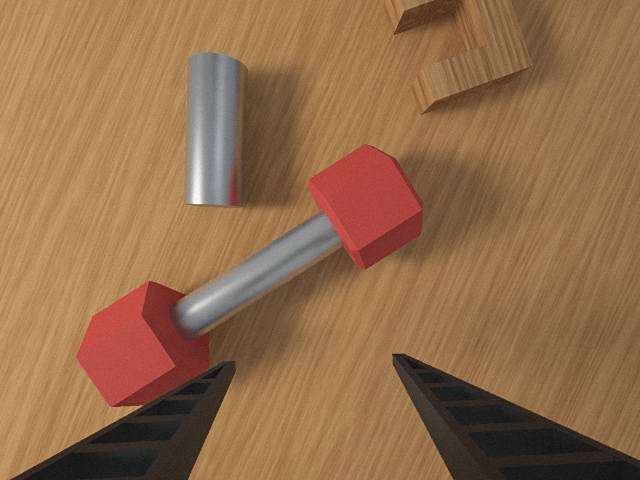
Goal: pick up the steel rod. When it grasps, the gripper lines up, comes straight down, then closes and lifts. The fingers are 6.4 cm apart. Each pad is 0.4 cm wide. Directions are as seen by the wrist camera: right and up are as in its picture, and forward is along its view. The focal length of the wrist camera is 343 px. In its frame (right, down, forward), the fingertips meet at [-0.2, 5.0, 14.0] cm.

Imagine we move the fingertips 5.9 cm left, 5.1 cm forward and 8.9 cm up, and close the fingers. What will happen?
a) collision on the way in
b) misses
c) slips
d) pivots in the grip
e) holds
c

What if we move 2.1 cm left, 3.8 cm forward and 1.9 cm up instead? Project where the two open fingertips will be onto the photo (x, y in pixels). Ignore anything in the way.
[213, 302] and [337, 297]

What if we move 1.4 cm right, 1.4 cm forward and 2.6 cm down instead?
[275, 411] and [417, 404]
